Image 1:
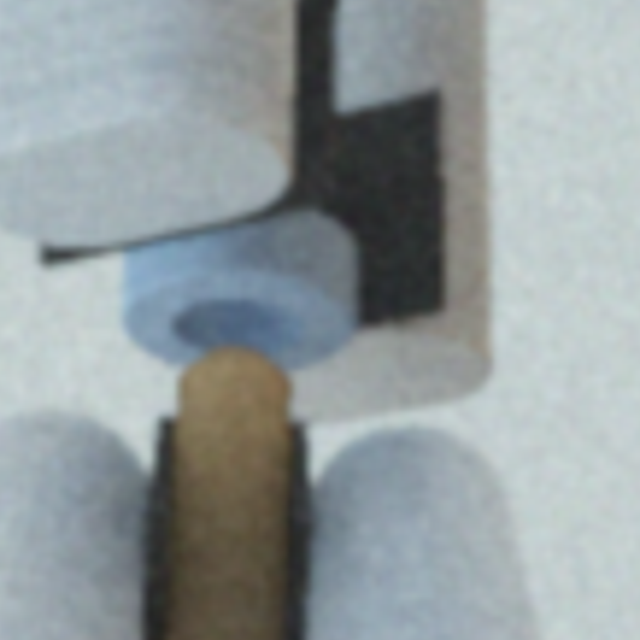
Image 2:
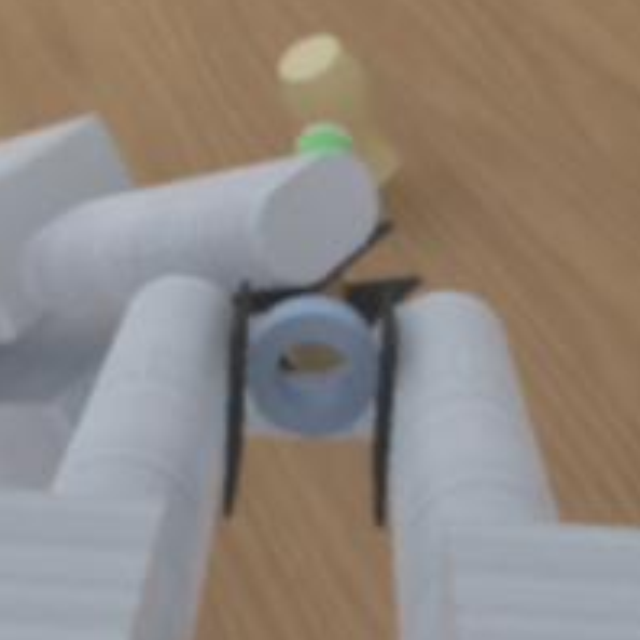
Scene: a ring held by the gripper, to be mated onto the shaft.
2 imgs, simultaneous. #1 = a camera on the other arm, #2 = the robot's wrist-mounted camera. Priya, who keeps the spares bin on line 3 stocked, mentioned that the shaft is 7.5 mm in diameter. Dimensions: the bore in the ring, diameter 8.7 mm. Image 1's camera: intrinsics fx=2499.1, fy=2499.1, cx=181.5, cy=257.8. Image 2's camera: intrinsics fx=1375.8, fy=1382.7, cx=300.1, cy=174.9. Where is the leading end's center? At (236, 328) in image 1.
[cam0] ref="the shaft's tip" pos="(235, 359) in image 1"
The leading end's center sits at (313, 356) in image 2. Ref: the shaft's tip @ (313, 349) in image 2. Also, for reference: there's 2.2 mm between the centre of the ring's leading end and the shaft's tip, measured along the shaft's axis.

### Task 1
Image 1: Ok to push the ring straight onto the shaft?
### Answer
Yes. It's lined up and straight, so guide it straight on.
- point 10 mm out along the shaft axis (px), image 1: (241, 223)
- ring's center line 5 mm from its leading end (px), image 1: (239, 260)
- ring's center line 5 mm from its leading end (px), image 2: (312, 373)
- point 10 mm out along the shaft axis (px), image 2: (311, 383)
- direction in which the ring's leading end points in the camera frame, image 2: [0.03, -0.26, 0.96]
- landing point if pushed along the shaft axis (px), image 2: (313, 349)
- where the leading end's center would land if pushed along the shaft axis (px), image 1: (235, 359)
